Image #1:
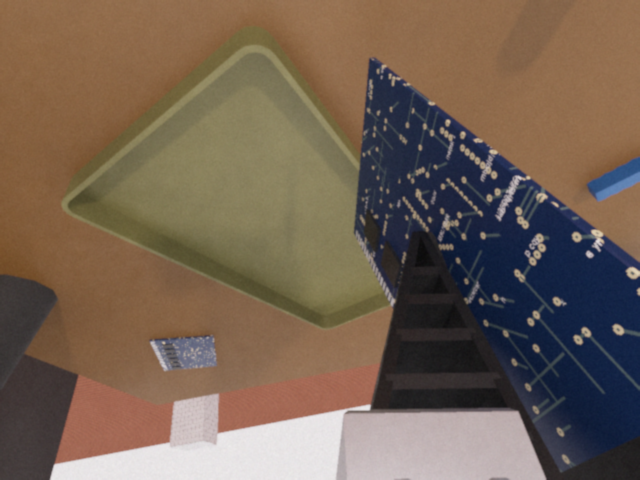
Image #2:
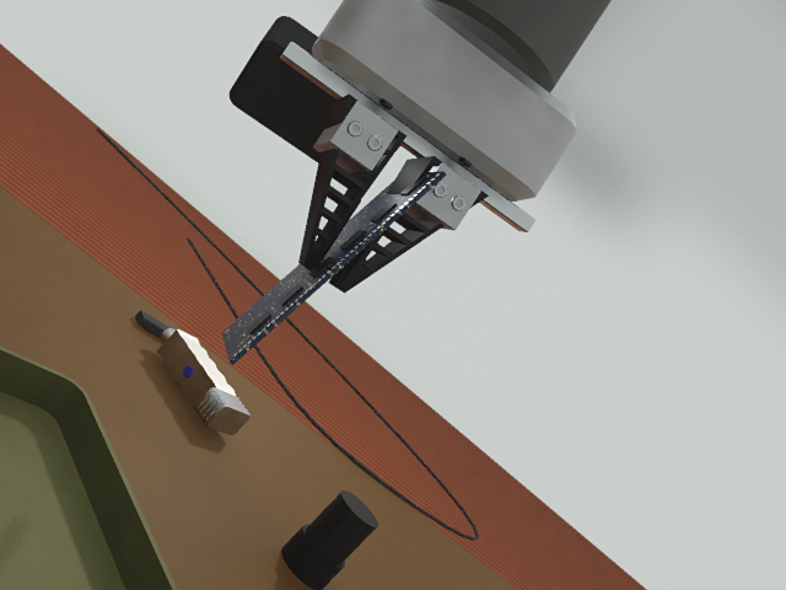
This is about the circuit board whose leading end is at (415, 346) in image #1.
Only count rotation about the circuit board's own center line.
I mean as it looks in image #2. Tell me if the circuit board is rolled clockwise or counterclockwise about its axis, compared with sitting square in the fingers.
Clockwise

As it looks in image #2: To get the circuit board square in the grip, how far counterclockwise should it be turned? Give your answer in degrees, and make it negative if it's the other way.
15

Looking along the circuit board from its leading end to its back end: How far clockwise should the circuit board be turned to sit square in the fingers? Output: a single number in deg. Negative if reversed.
-15
